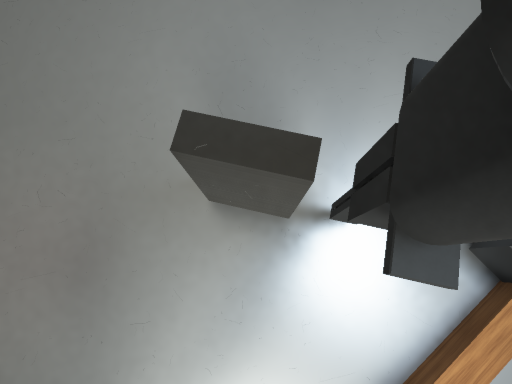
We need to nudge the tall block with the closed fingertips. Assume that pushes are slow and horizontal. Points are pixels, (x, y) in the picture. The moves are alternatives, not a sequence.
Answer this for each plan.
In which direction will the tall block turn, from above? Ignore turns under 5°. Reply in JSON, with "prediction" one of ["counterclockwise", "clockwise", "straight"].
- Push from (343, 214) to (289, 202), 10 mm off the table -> {"prediction": "straight"}
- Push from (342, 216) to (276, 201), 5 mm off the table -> {"prediction": "straight"}
